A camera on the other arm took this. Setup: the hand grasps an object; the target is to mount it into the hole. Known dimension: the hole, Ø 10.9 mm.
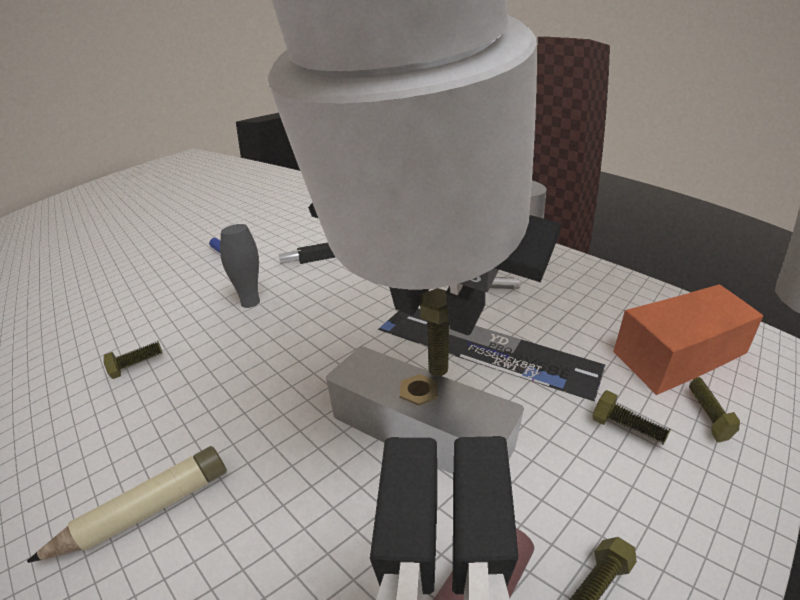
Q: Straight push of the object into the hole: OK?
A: Not yet. Shift the object 9.2 mm left and 12.8 mm toward the camera. Then slide it straight in.
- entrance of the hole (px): (419, 388)
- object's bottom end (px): (438, 369)
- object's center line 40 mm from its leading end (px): (438, 301)
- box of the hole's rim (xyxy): [407, 380, 430, 396]
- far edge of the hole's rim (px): (419, 380)
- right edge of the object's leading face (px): (448, 369)
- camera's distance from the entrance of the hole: 20.4 cm
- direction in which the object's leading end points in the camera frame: [0.06, 0.84, 0.54]
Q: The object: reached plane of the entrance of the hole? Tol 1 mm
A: yes
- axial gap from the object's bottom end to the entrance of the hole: 0.3 mm
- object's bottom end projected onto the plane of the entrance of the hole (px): (438, 370)
